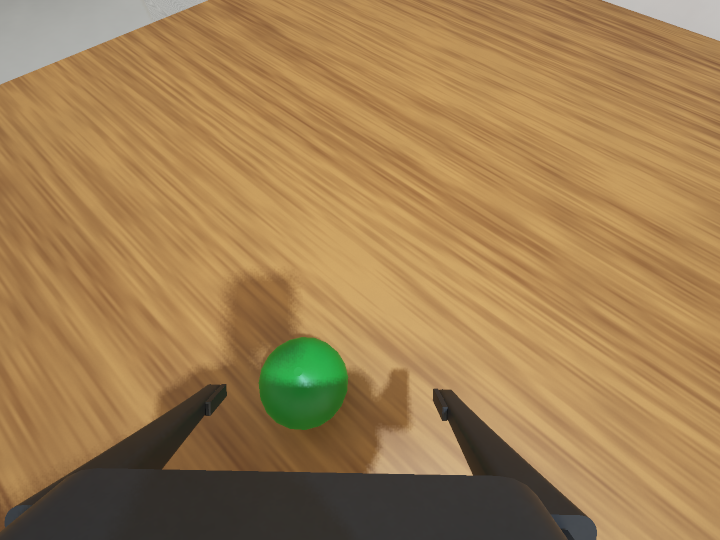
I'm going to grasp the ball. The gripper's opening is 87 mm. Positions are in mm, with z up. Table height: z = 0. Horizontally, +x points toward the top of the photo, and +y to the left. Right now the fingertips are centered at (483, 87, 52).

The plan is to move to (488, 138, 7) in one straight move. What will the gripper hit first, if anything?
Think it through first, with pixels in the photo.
Path of the gripper's tip: (330, 392) to (240, 398)
Height above the table: 52 mm to 7 mm
After 51 mm, a finger hits the ball at (345, 394).
Answer: The ball

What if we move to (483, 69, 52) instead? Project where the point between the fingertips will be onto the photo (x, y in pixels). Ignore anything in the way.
(371, 392)

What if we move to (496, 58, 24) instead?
(389, 375)

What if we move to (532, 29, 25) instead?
(438, 310)

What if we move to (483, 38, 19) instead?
(429, 404)

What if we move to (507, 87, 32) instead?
(334, 350)

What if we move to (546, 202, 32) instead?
(131, 279)

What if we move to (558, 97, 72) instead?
(312, 222)
